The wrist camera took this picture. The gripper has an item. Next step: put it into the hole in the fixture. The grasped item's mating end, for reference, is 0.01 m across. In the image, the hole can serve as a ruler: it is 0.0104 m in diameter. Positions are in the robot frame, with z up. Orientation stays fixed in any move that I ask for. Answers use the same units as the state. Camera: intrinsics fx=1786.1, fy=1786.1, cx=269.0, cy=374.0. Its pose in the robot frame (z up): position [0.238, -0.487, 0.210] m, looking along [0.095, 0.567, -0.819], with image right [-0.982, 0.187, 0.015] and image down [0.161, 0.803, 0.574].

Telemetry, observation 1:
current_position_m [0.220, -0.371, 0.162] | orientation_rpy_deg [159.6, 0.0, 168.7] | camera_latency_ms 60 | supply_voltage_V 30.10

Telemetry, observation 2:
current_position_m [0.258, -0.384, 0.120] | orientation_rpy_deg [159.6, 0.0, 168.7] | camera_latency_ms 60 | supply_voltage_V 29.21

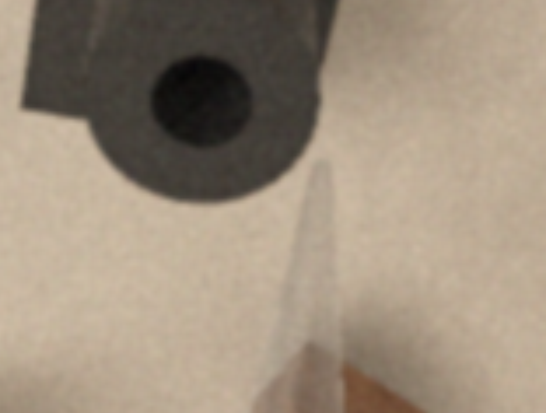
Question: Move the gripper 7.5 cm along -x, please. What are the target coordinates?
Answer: [0.183, -0.384, 0.120]
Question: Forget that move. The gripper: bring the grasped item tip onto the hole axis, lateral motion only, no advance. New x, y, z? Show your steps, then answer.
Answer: Now at [0.258, -0.384, 0.120]
Move by [0.011, -0.007, 0.000]
x: 0.258 + 0.011 = 0.269
y: -0.384 - 0.007 = -0.391
z: 0.120 + 0.000 = 0.120
So: [0.269, -0.391, 0.120]
